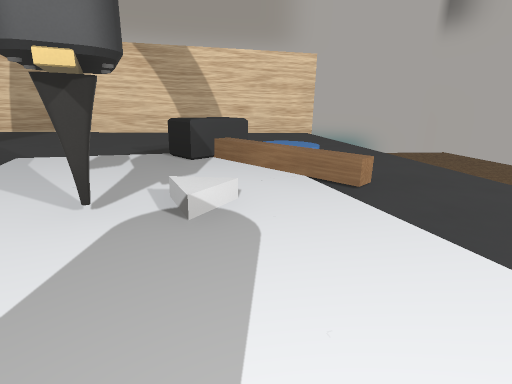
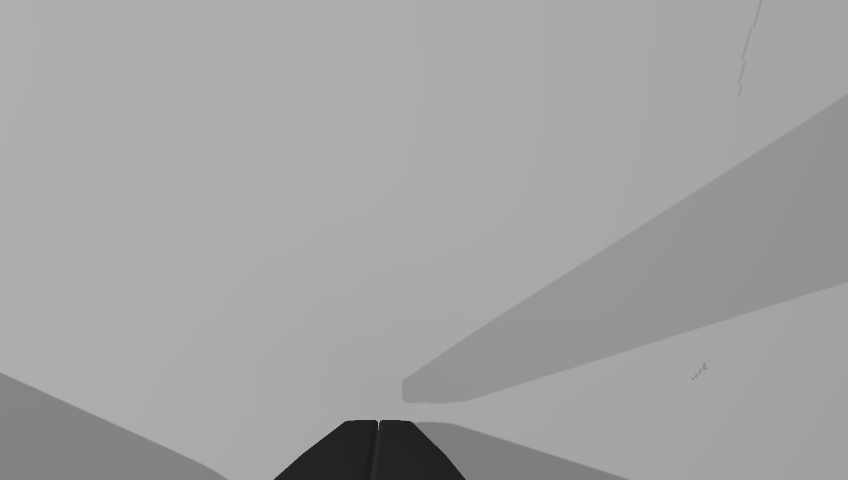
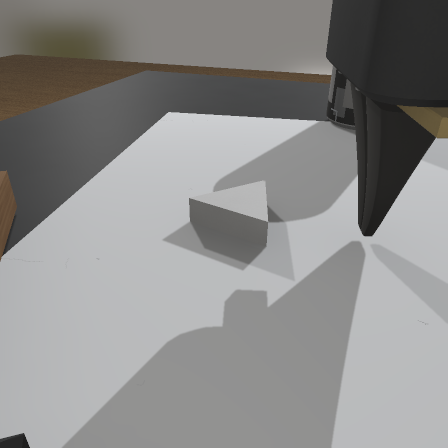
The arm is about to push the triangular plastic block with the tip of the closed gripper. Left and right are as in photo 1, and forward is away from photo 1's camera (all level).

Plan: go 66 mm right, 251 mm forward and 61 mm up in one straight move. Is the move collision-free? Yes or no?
Yes
